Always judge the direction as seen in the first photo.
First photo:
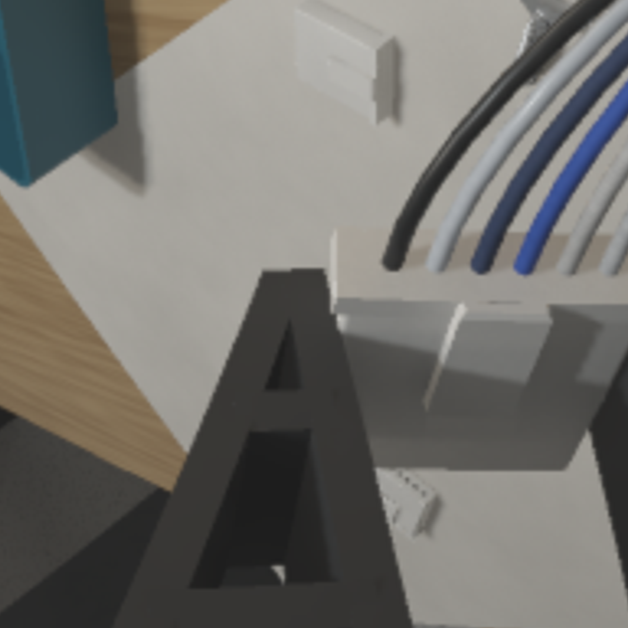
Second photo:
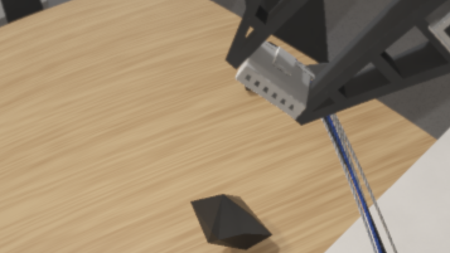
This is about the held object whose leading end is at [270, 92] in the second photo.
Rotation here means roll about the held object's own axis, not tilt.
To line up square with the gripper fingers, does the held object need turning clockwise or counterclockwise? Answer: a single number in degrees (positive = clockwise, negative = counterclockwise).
-7
